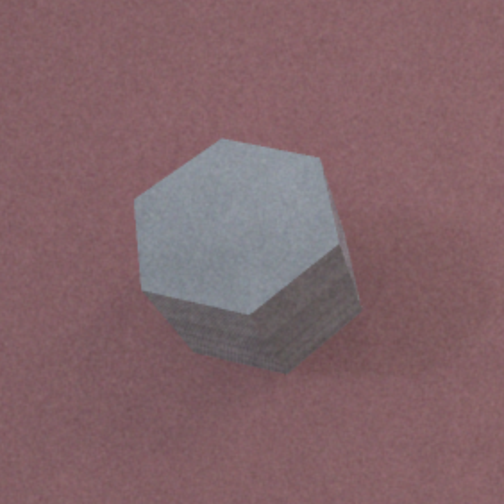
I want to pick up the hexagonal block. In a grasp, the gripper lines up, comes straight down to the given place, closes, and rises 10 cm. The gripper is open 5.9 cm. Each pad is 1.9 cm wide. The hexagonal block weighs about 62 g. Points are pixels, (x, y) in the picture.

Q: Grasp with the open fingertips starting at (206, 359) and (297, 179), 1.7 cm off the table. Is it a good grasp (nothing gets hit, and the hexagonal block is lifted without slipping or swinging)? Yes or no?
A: Yes
